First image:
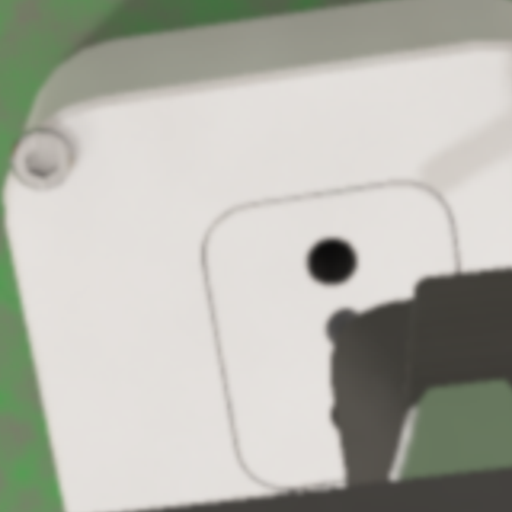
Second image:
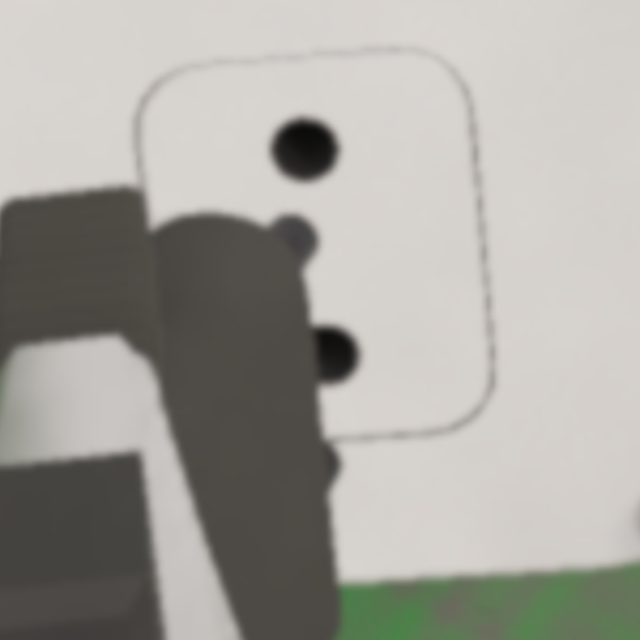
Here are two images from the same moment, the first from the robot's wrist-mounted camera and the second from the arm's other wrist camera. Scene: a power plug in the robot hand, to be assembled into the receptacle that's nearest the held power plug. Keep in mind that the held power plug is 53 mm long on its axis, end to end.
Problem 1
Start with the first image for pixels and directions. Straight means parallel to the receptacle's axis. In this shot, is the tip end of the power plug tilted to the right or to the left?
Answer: It's tilted to the left.
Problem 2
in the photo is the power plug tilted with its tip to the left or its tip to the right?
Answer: left
